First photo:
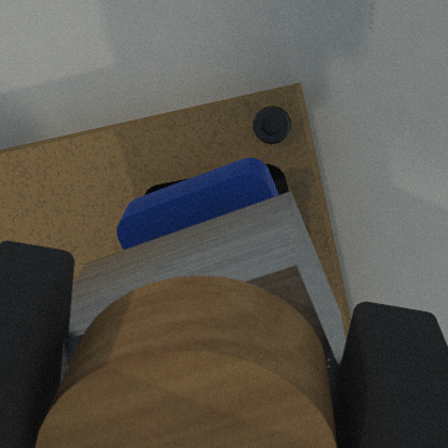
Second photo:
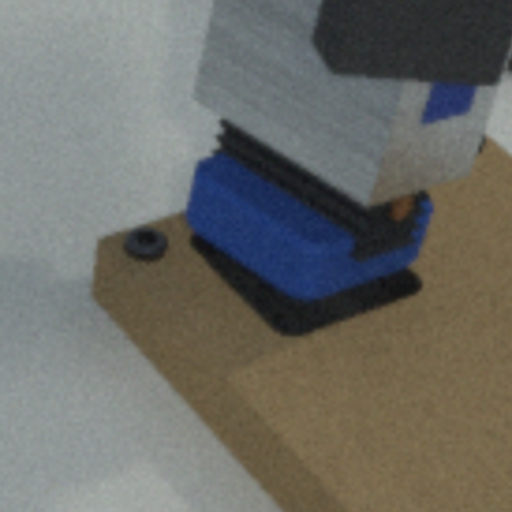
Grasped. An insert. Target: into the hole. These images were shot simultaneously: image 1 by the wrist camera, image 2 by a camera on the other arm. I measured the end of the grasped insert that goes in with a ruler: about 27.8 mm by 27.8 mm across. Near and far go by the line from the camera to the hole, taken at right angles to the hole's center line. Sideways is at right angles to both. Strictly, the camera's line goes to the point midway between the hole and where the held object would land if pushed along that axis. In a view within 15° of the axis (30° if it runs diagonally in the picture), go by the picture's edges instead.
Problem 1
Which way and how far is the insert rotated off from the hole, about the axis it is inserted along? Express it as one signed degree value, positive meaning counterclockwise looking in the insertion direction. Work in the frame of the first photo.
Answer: +8°
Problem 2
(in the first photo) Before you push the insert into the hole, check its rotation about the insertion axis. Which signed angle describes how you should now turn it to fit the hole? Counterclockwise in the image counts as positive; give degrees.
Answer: -8°
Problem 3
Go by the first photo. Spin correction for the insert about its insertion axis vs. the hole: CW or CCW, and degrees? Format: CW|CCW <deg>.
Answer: CW 8
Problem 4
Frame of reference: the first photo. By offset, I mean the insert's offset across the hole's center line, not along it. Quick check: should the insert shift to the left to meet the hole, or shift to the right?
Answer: It should shift to the right.
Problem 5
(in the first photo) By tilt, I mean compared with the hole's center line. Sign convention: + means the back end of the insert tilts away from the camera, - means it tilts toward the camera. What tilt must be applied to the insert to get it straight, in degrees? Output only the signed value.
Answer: -3
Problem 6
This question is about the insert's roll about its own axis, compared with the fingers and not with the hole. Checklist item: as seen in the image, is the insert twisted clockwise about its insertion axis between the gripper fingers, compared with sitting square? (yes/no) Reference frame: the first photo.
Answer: No
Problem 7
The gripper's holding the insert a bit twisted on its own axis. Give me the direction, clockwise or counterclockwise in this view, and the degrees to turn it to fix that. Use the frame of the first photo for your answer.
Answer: Clockwise, 31°
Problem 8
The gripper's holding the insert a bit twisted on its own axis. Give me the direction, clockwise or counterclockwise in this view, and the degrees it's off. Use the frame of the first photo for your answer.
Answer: Counterclockwise, 31°
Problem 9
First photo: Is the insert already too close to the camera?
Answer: Yes
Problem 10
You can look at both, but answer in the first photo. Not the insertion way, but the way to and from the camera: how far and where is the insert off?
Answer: 1.6 mm too close to the camera
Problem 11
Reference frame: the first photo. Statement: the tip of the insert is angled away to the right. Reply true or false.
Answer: false
